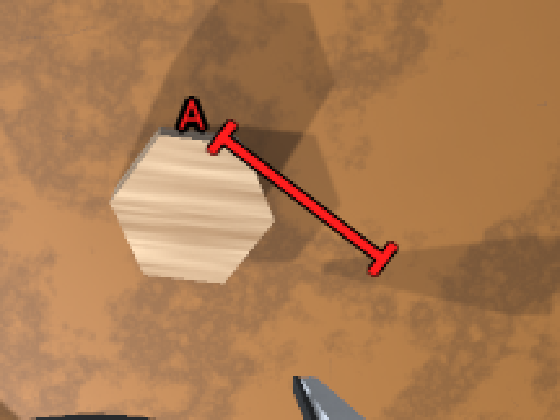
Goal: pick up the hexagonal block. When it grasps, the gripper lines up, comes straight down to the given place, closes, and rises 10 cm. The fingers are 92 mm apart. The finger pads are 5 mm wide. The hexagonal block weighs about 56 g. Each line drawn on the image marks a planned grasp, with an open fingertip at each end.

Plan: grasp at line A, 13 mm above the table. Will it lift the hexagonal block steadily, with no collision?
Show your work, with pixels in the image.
Open fingertips: (222, 137) and (382, 259)
Way in: a finger hits the hexagonal block at (222, 142).
Answer: No.
